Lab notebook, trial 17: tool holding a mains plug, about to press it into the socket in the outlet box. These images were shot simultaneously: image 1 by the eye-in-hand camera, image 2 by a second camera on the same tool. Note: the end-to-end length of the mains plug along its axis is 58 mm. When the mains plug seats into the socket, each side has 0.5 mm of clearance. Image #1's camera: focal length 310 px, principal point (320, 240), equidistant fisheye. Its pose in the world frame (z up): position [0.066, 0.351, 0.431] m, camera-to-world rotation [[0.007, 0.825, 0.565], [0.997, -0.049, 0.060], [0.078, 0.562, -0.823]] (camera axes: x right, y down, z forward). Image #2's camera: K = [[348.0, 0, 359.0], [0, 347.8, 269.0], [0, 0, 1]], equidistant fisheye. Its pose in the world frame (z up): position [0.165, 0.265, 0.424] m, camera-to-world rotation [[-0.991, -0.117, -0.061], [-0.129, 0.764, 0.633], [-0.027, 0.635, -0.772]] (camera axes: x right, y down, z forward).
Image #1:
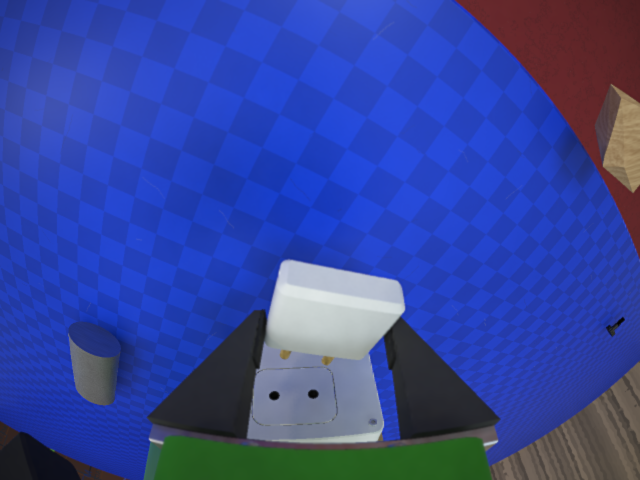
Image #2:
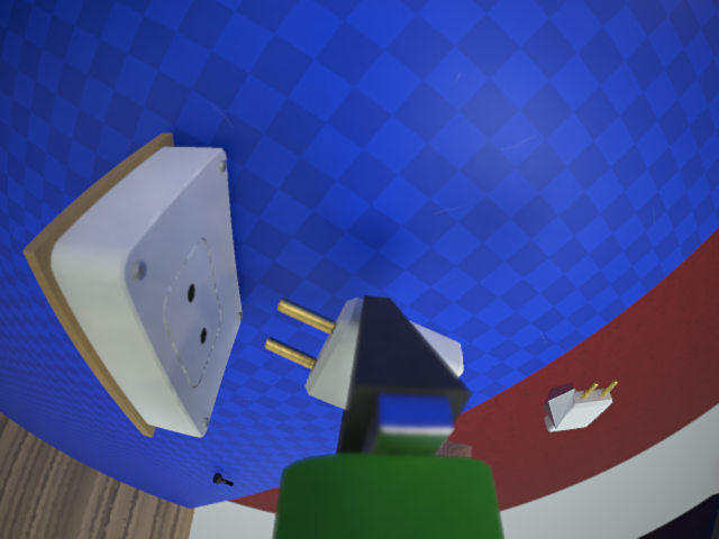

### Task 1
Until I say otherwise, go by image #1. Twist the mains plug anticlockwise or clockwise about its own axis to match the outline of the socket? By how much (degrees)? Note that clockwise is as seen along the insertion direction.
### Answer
Anticlockwise, 5 degrees
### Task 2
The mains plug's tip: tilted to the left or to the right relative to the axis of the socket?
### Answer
Left
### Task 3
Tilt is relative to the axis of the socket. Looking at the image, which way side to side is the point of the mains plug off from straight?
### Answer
Left
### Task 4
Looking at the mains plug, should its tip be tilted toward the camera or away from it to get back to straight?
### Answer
toward
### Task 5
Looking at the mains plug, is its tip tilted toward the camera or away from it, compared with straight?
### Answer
away
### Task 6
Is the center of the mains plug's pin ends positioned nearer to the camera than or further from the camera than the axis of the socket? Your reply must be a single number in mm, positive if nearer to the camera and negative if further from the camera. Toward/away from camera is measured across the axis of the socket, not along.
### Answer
-6.7
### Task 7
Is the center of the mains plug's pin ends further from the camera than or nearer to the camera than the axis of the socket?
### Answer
Further
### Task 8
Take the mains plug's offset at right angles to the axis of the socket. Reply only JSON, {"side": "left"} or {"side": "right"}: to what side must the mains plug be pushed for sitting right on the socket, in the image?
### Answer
{"side": "left"}
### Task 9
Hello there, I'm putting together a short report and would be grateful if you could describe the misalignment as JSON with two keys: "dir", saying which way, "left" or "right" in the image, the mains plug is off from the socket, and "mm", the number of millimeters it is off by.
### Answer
{"dir": "right", "mm": 7.3}
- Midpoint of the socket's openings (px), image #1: (293, 395)
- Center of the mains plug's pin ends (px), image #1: (305, 358)
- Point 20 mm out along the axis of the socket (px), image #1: (290, 374)
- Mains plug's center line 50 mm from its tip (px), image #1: (338, 297)
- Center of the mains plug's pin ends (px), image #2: (272, 323)
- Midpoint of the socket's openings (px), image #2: (197, 316)
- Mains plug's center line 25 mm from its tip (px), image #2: (344, 355)
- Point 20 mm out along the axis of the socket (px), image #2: (260, 325)
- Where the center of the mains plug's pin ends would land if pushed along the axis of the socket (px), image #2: (208, 314)
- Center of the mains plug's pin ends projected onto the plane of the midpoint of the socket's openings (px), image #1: (307, 382)
